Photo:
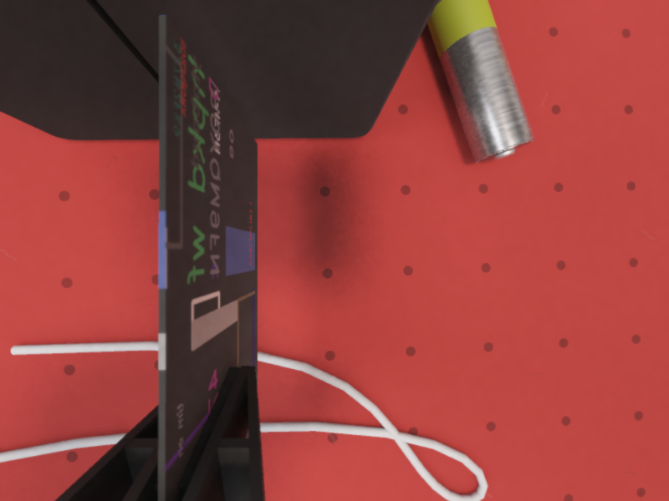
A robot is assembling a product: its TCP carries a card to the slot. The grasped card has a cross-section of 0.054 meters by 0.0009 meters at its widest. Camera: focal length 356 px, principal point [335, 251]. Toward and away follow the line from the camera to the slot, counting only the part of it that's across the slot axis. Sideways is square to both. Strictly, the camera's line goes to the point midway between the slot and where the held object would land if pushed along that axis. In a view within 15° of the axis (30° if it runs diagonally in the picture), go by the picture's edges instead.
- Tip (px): [226, 102]
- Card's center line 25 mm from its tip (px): [226, 224]
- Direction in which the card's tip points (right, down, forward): [0.00, -1.00, 0.00]
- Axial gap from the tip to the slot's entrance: 7 mm
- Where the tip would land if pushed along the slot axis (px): [225, 70]
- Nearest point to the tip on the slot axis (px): [161, 111]

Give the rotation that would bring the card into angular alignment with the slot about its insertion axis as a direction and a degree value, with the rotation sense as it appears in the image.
clockwise 5 deg

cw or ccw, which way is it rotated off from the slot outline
ccw

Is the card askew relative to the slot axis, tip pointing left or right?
Right

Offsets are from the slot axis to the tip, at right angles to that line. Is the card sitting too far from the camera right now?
No

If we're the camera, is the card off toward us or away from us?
toward us
